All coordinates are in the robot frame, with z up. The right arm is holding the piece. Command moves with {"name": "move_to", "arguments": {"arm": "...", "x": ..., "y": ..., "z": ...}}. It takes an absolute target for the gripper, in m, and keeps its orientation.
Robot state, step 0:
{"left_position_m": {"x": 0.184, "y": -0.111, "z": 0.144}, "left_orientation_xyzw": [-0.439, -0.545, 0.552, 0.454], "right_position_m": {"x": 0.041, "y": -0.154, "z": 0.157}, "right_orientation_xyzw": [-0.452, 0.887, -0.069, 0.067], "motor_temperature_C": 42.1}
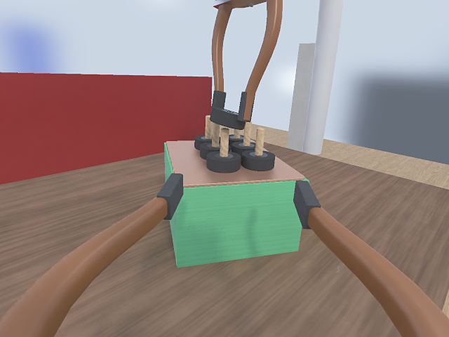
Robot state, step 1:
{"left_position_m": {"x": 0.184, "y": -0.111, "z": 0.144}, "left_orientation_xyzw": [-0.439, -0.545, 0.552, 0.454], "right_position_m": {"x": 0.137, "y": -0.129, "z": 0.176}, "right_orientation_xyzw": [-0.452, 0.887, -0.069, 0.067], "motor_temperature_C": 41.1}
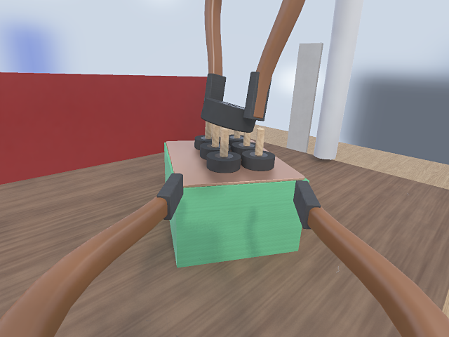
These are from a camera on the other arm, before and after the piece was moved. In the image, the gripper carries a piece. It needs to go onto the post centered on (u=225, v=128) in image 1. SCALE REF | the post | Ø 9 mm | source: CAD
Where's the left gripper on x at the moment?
0.184 m
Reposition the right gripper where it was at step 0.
{"name": "move_to", "arguments": {"arm": "right", "x": 0.041, "y": -0.154, "z": 0.157}}
